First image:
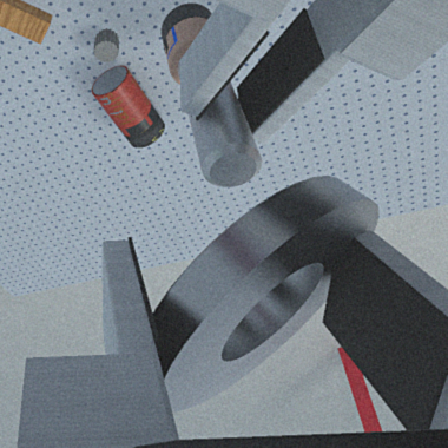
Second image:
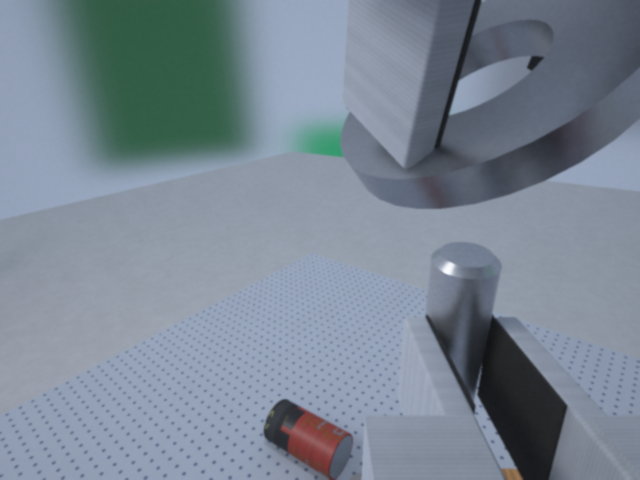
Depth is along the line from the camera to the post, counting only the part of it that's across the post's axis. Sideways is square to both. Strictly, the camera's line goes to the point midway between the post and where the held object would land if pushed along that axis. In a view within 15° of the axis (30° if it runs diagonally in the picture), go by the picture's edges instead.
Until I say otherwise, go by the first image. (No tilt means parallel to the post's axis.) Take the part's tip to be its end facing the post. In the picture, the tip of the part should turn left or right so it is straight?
right

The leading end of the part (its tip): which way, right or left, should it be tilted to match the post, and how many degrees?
Right, 31.0°

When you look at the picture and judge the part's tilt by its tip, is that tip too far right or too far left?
The tip is too far left.

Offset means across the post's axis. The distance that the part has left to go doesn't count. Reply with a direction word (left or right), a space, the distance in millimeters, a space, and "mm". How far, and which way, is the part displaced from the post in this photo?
left 4.1 mm

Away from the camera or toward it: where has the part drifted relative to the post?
Away from it

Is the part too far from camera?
Yes

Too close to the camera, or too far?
Too far.
